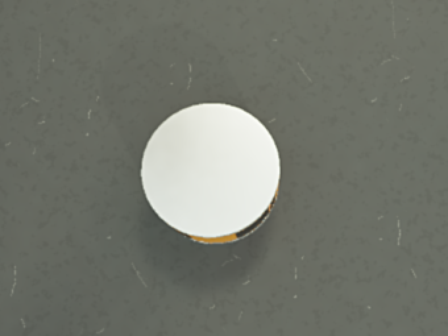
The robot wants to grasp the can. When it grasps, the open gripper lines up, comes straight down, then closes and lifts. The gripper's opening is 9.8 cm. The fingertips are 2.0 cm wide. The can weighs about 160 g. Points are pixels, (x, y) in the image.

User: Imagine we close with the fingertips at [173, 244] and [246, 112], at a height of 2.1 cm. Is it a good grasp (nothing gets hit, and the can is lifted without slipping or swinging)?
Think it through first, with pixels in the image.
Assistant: Way in: clear.
The fingers overlap it by 1.4 cm from their tips.
Width at the pads: 8.4 cm
Once gripped, the pads press on it head-on.
Weight: about 160 g
Center of mass: [213, 175], 0.0 cm horizontally from the middle of where it's gripped
The pads can hold that.
Answer: Yes
